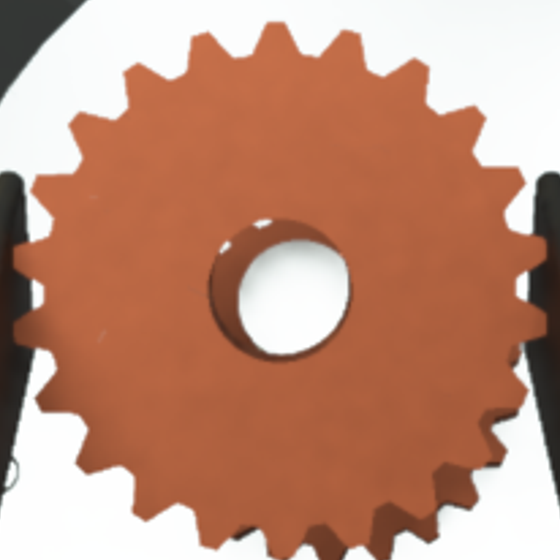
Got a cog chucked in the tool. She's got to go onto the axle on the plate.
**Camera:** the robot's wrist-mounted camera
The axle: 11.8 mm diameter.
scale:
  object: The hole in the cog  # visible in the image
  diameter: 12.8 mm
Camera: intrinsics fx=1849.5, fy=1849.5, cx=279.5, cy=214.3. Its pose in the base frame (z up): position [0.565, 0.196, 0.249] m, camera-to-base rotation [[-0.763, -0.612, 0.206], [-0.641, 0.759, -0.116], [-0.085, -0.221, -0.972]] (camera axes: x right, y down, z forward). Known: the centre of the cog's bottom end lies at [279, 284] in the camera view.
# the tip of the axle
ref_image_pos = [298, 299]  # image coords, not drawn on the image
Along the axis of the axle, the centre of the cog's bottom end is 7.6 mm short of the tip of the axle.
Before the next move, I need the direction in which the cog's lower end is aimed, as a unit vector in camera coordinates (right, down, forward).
[0.00, -0.02, 1.00]
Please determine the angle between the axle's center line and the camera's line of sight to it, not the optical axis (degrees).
11
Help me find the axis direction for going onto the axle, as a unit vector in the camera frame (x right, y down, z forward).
[0.09, 0.22, 0.97]
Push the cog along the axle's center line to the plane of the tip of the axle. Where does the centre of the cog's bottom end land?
[286, 299]
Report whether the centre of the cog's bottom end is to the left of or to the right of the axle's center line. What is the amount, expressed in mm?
1.2 mm left
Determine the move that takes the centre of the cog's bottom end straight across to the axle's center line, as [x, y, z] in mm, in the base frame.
[-0.9, -0.7, 0.0]
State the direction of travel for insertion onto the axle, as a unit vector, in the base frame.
[0.00, 0.00, -1.00]
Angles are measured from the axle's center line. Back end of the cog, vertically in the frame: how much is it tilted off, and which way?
14°, down
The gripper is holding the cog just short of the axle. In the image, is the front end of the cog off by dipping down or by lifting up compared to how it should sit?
up
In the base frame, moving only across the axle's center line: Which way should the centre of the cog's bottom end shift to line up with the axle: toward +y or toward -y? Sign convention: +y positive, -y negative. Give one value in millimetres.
-0.7
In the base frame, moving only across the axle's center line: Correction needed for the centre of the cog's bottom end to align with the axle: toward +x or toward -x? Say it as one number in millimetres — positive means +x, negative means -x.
-0.9
